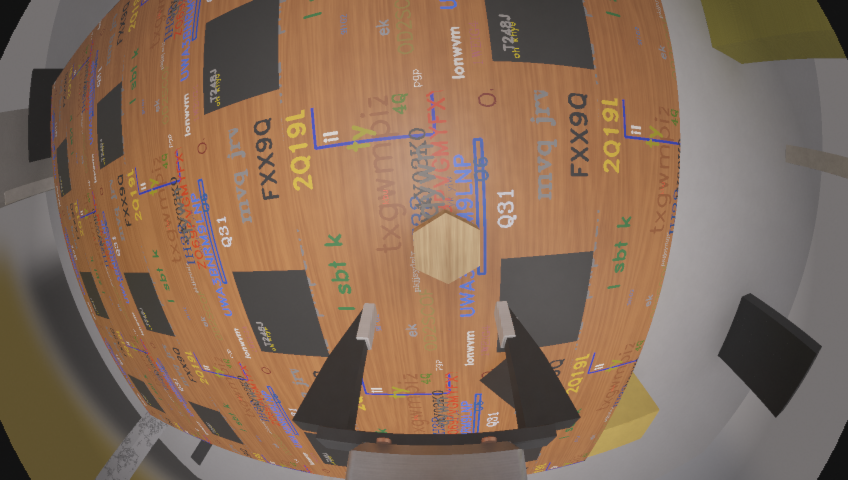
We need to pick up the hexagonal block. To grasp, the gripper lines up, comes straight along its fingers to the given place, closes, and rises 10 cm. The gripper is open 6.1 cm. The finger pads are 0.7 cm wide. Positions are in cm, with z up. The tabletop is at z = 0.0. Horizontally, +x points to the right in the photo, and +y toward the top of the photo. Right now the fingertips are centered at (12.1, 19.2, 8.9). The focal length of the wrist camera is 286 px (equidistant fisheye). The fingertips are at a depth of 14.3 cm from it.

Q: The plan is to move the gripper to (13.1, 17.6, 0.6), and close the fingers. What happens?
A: It slips out as the fingers close.

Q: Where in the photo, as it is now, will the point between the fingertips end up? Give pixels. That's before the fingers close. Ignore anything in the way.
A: (447, 271)
